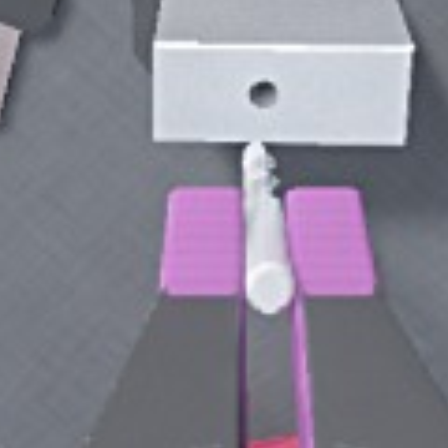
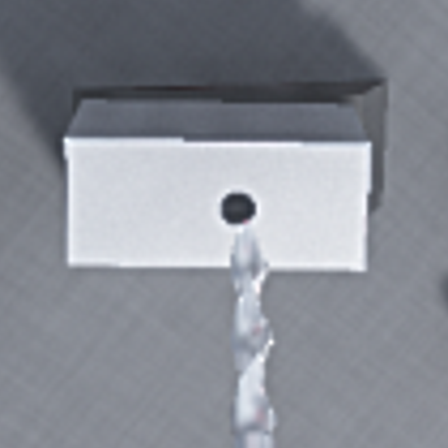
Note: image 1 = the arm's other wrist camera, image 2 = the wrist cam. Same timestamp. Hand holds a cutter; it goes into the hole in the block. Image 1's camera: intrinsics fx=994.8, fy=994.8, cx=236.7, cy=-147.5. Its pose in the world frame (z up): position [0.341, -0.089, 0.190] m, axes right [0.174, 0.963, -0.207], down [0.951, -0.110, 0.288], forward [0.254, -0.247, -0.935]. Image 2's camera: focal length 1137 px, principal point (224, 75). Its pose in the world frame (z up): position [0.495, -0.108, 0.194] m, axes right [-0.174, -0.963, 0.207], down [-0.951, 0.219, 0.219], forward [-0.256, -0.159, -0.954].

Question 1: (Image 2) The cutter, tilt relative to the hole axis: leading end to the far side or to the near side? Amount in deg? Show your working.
Leading end at (248, 235)
30 mm back along its center line: (253, 409)
If it were straight, that would be at (254, 329)
The difference has a component of 88.7 px to the far side
At about 7.94 px/mm, that's 88.7 / 7.94 = 11.2 mm
Its back end leans asin(11.2 / 30) = 22° that way, so its leading end points to the near side
Answer: 22° to the near side
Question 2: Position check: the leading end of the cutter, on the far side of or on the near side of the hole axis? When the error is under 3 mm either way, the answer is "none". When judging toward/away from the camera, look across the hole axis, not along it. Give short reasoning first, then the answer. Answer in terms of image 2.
Image 2: leading end at (248, 235), hole at (237, 209)
Image 1: leading end at (258, 154), hole at (264, 94)
Let g be the gap along the axis, d the offset away from image 2's camera, and s the offset to the right in image 2
s ≈ 1.4 mm
In image 2 it looks 3.7 mm out along the axis: 0.33 g + 0.94 d - 0.01 s = 3.7
In image 1 it looks 9.8 mm out along the axis: 0.52 g - 0.86 d = 9.8
Solving: g = 16.1 mm, d = -1.7 mm
Answer: none
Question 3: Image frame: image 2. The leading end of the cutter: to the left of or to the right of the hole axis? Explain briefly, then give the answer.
Leading end at (248, 235), hole at (237, 209)
Gap along the axis ≈ 16.2 mm
Pushed straight in, it lands at (246, 198)
Its miss has a component of 9.2 px right
Scale that way ≈ 6.47 px/mm
Offset = 9.2 / 6.47 = 1.4 mm
Answer: right
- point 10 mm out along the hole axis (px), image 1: (265, 125)
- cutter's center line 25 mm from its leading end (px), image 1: (261, 193)
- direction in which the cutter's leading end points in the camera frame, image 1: [0.00, 0.08, 1.00]
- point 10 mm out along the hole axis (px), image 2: (238, 232)
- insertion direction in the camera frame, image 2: [0.00, -0.22, 0.98]
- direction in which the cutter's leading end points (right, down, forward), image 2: [0.00, -0.57, 0.82]
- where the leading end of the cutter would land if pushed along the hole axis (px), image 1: (256, 103)
